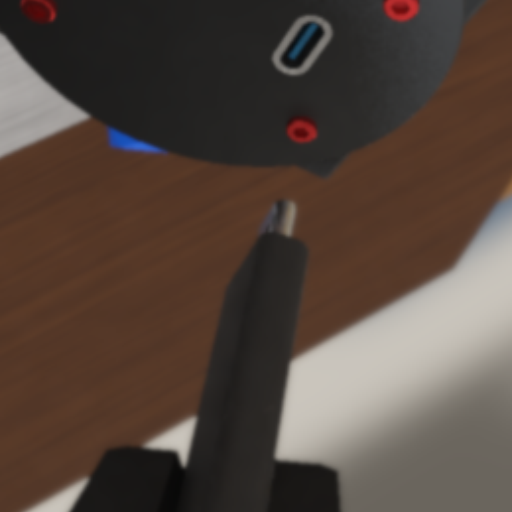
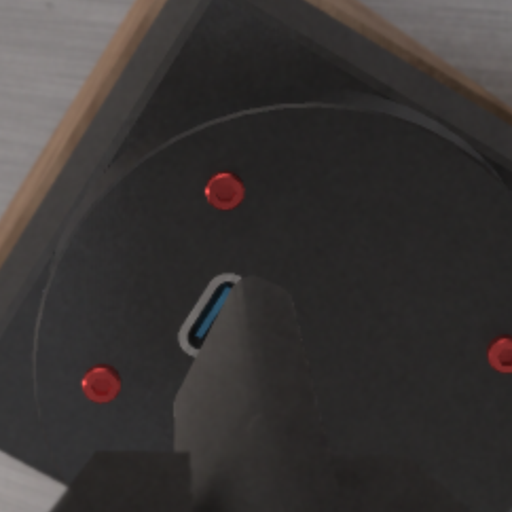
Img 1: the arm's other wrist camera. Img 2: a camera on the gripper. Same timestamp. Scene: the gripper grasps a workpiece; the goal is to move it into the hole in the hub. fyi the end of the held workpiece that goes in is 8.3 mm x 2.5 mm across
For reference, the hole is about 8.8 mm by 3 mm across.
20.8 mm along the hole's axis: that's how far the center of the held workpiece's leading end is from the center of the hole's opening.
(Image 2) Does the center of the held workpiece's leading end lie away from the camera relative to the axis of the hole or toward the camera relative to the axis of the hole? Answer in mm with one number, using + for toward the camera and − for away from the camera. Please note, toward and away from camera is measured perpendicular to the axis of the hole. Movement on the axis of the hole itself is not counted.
+8.6

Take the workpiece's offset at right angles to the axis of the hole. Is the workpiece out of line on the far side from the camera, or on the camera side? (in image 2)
On the camera side, 8.6 mm.

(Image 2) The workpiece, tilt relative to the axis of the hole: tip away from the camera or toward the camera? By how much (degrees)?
1° away

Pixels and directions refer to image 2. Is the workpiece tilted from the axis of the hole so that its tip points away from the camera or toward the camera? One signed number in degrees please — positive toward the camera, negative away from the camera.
-1

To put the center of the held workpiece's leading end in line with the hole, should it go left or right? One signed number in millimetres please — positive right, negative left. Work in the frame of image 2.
-1.5

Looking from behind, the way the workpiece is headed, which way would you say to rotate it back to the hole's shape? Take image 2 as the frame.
Clockwise.
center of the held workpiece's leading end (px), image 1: [276, 217]
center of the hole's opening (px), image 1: [301, 45]
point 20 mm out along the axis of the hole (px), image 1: [276, 163]
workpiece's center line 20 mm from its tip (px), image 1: [246, 370]
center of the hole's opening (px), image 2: [214, 315]
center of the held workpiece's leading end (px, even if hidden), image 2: [229, 321]
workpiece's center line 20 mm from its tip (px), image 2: [241, 423]
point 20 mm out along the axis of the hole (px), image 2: [221, 403]
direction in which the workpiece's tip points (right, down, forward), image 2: [-0.05, -0.14, 0.99]
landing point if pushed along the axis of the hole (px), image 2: [220, 240]
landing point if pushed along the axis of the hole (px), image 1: [301, 95]

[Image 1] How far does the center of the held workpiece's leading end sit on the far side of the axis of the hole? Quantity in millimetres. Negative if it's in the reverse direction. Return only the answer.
+8.6

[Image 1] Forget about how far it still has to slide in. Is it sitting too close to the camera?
No
